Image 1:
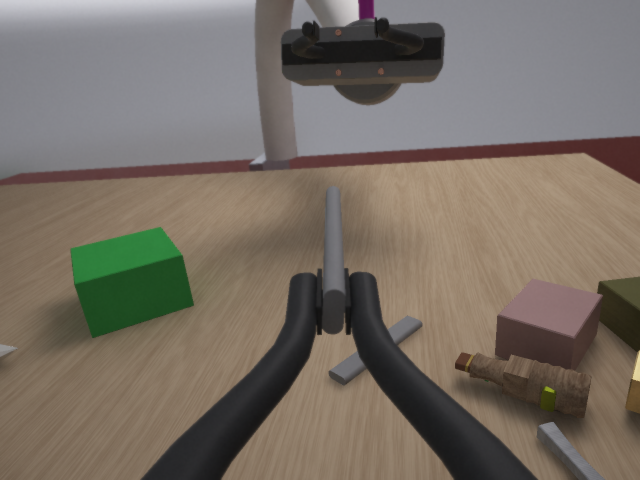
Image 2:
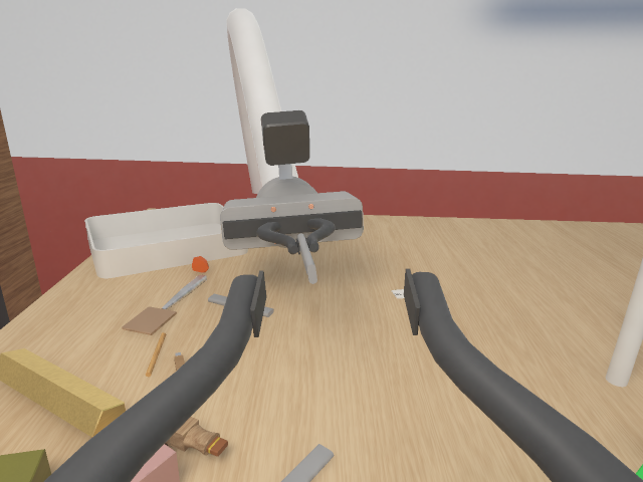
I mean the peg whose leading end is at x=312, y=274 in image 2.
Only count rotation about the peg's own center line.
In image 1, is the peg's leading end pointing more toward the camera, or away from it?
away
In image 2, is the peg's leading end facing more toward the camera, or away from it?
toward
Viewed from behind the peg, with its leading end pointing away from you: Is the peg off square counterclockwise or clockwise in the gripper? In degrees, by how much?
clockwise, 4 deg
